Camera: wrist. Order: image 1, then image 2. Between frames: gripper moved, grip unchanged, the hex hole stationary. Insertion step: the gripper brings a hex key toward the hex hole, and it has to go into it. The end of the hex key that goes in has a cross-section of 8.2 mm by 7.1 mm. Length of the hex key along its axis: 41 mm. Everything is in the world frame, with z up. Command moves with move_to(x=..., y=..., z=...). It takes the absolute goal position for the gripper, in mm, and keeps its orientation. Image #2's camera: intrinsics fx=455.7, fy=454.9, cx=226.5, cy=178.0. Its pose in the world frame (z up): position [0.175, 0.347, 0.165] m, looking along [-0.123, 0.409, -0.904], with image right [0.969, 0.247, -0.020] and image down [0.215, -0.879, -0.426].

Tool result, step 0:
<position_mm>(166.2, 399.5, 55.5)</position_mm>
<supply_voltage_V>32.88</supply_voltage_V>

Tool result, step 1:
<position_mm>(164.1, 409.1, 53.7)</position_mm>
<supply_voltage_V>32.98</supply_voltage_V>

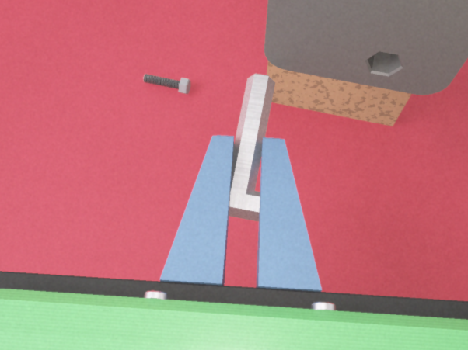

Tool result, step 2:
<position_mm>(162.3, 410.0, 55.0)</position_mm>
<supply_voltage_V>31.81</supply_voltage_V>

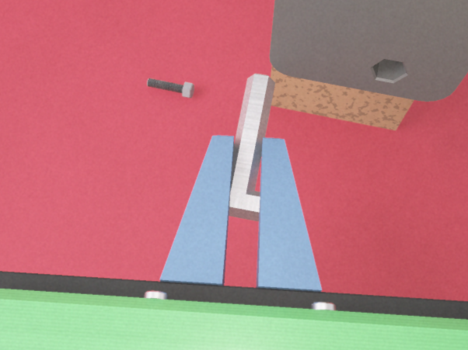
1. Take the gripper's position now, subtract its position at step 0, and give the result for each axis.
(-3.9, 10.5, -0.5)

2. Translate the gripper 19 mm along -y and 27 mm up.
move_to(x=162.3, y=391.0, z=82.0)

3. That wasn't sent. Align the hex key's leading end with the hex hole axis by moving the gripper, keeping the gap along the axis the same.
move_to(x=195.3, y=410.0, z=67.0)
